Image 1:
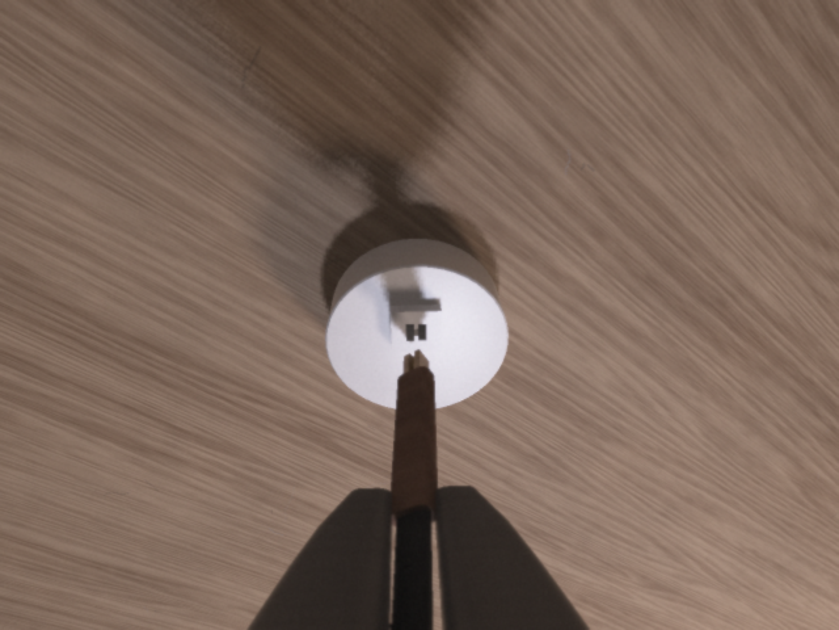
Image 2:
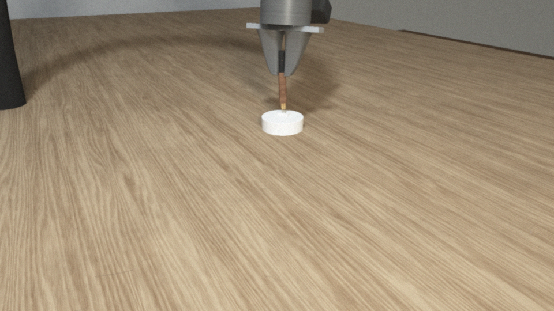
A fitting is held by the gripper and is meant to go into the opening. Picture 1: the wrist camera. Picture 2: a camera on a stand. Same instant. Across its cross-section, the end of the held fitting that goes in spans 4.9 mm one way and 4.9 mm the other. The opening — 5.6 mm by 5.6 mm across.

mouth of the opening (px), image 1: [416, 332]
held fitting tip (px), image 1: [416, 356]
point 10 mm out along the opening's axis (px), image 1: [417, 356]
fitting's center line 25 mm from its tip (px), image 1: [415, 429]
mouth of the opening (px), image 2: [284, 112]
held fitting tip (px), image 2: [283, 109]
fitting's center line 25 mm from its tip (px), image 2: [282, 89]
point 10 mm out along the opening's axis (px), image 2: [284, 104]
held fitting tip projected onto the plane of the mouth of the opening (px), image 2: [283, 113]
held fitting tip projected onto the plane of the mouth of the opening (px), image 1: [416, 344]
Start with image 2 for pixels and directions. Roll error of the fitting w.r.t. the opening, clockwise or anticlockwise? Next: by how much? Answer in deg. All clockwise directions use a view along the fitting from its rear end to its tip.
anticlockwise, 31 deg
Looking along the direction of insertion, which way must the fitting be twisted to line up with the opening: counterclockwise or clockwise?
clockwise
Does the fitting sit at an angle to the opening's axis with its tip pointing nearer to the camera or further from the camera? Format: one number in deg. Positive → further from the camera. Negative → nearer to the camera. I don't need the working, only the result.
0
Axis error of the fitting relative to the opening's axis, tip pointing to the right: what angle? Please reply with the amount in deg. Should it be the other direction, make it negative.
+2
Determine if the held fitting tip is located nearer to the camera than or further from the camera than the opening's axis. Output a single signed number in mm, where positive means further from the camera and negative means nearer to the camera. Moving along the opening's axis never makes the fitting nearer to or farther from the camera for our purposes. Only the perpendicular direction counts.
-3.8
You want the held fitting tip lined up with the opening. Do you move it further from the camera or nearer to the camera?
further
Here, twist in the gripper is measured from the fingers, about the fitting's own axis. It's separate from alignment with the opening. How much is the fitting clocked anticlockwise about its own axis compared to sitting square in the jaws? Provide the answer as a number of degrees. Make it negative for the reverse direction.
+31
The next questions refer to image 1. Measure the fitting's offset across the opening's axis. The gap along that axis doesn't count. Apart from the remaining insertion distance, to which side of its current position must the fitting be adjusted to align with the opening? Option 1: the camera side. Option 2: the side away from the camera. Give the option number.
1
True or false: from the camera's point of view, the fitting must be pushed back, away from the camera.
False
